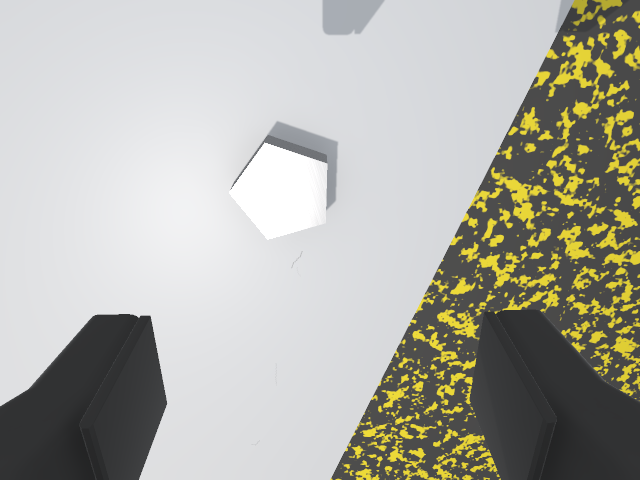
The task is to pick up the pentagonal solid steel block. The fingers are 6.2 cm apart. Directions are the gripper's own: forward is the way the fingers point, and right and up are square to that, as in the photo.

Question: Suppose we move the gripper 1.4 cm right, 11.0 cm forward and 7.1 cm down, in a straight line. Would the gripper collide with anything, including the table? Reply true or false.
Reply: false

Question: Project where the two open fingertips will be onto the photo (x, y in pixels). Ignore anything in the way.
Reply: [281, 326] and [414, 324]

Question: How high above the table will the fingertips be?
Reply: 2.2 cm
